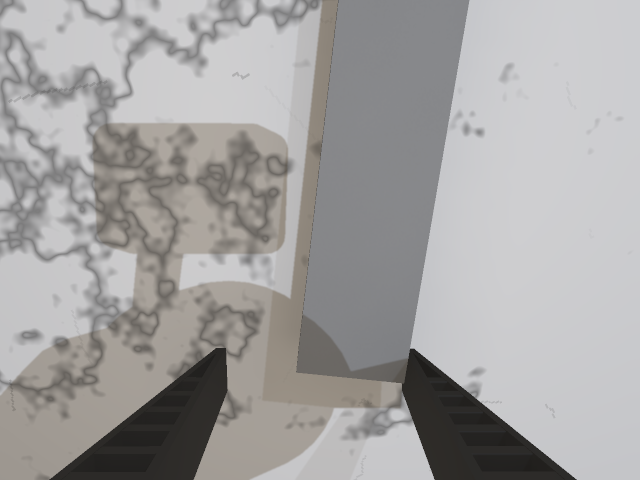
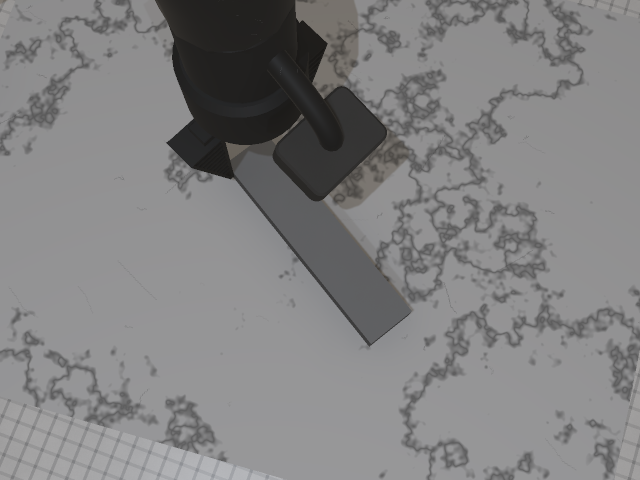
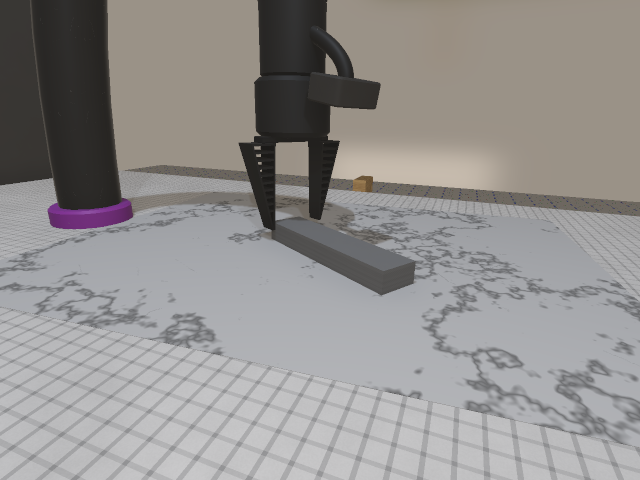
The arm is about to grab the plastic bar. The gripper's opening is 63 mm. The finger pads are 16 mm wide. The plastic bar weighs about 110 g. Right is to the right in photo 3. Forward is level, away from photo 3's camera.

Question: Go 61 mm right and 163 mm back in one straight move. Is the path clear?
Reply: No
